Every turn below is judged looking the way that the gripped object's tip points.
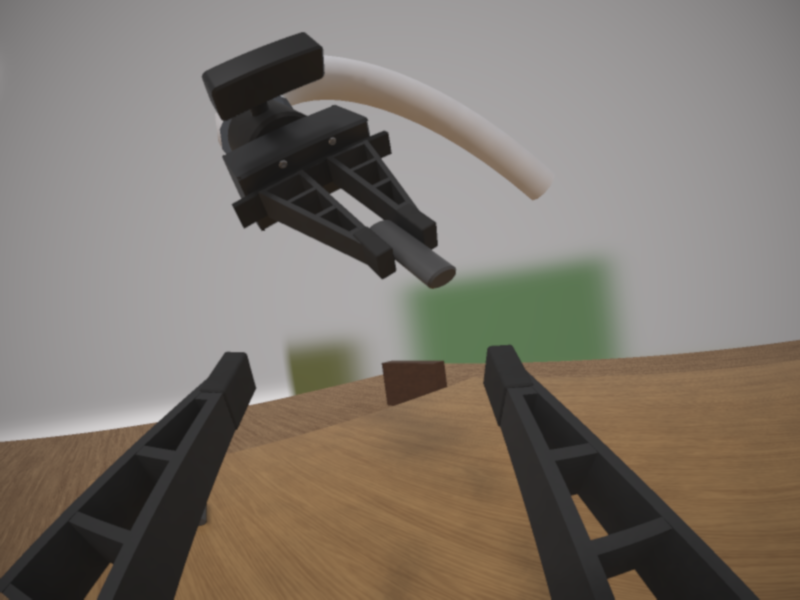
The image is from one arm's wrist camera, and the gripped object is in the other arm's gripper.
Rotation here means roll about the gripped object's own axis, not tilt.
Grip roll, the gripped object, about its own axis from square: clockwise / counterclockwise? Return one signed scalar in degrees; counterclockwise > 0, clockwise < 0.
14
